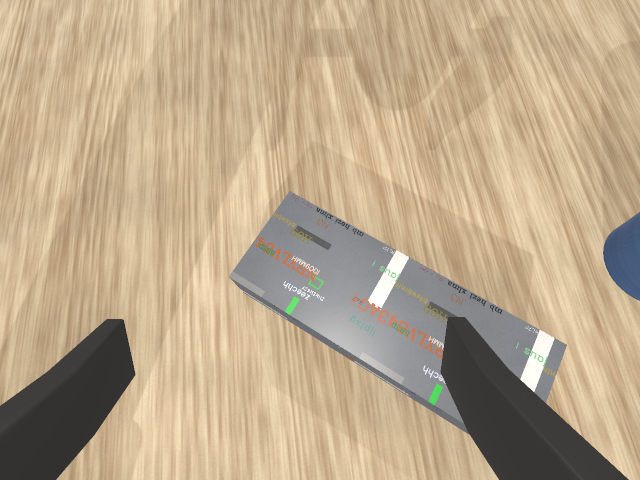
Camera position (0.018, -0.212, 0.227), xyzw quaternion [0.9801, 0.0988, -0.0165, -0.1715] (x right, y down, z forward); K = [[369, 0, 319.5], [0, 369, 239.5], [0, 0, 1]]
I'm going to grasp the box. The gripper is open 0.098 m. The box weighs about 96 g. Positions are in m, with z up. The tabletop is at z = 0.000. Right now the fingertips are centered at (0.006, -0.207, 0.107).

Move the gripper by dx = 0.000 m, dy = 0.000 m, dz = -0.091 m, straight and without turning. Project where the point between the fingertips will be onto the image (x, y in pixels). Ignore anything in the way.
(300, 358)

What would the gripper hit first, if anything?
The box
